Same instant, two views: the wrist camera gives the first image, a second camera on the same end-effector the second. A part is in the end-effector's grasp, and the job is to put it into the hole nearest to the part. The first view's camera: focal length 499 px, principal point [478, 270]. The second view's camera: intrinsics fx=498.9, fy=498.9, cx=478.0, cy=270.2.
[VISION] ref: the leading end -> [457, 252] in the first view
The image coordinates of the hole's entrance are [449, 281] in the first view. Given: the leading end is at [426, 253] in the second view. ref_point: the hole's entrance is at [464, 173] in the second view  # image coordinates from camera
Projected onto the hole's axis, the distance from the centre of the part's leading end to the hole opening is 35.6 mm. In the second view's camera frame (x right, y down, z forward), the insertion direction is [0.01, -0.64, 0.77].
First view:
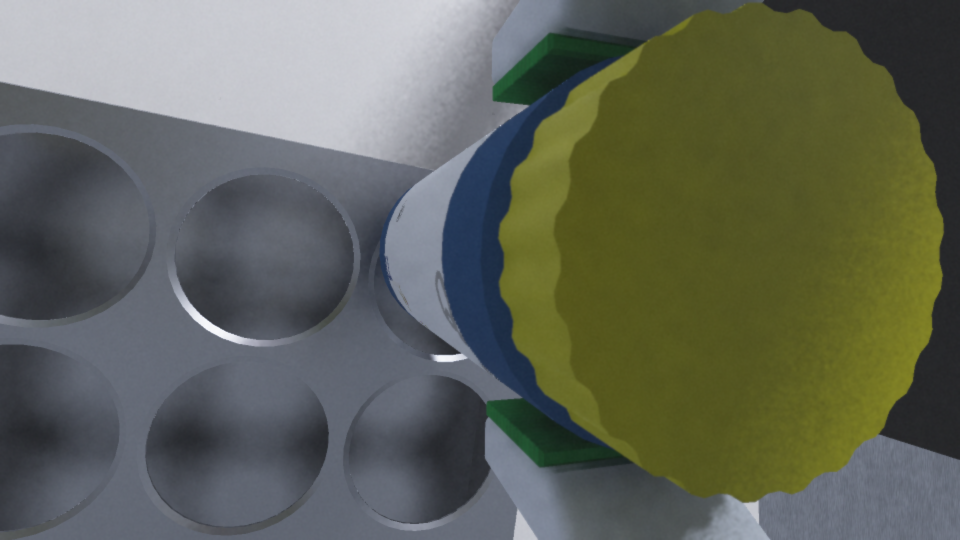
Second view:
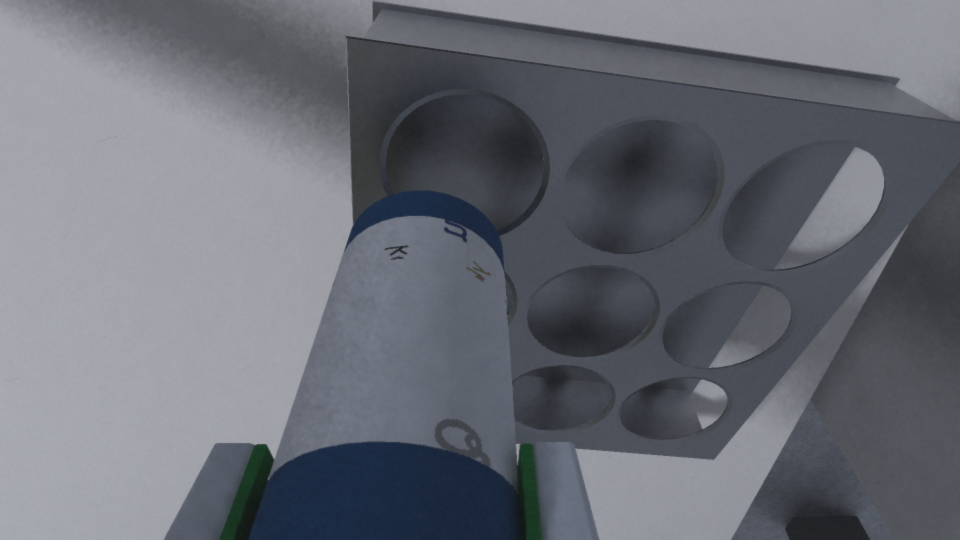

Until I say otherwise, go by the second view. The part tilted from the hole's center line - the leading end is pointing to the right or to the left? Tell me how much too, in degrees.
1 deg left
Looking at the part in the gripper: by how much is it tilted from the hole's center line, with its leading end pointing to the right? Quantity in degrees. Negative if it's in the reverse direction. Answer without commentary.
-1
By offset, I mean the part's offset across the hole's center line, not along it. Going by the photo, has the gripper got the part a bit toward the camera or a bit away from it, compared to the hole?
A bit away from the camera, 8.3 mm.
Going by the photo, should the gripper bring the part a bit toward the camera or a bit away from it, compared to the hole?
A bit toward the camera, 8.3 mm.
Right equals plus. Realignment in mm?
9.4 mm
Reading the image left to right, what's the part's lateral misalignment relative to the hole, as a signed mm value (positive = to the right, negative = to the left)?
-9.4 mm
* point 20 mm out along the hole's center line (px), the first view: [465, 284]
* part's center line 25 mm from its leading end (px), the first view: [484, 252]
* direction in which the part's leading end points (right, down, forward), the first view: [-0.30, -0.04, 0.95]
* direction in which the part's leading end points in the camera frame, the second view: [0.00, -0.64, 0.77]
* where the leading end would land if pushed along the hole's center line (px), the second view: [435, 191]
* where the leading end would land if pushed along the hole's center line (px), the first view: [431, 252]
